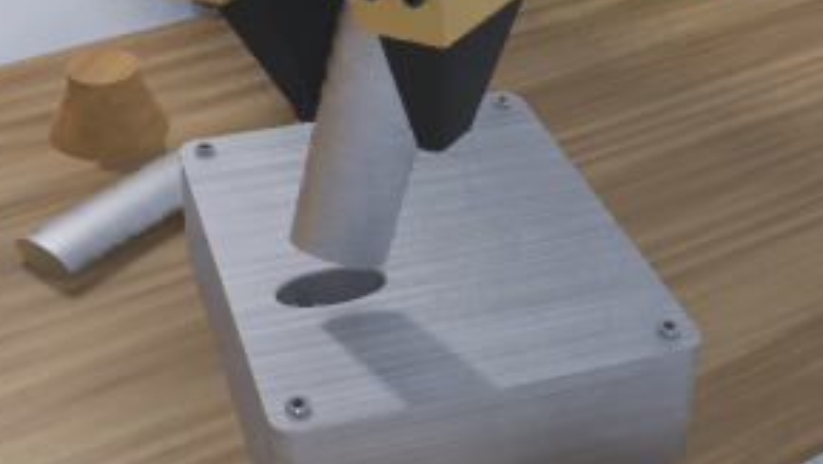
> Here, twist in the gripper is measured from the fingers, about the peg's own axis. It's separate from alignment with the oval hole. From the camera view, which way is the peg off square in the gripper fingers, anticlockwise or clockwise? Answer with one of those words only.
anticlockwise

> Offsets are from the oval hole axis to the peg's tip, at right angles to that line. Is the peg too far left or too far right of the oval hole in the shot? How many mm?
Right, 1.4 mm

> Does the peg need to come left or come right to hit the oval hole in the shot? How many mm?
Left, 1.4 mm

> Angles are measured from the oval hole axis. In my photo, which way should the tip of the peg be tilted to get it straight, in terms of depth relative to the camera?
Toward the camera

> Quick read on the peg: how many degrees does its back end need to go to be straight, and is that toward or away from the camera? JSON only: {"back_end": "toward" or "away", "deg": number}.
{"back_end": "away", "deg": 6}

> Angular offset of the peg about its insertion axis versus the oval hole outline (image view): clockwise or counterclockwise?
clockwise

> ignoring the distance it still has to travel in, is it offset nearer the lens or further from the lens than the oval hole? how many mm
nearer the lens, 2.2 mm

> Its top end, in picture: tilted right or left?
right
